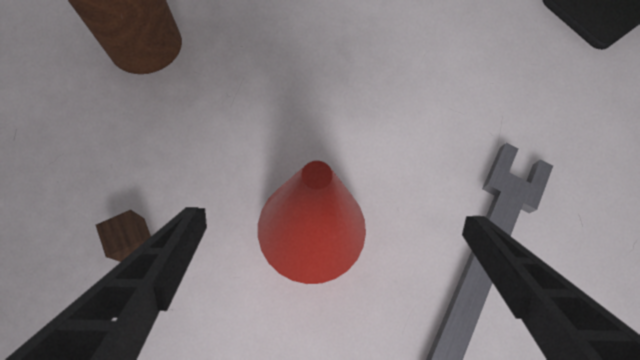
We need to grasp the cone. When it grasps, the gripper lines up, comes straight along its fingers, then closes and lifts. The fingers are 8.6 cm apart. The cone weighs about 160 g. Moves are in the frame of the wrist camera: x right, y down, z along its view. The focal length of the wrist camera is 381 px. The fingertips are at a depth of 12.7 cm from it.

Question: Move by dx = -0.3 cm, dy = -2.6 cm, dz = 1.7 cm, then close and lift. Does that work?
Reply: No

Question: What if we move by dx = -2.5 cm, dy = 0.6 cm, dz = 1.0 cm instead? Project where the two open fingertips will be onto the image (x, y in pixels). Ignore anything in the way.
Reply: [145, 231] and [385, 238]
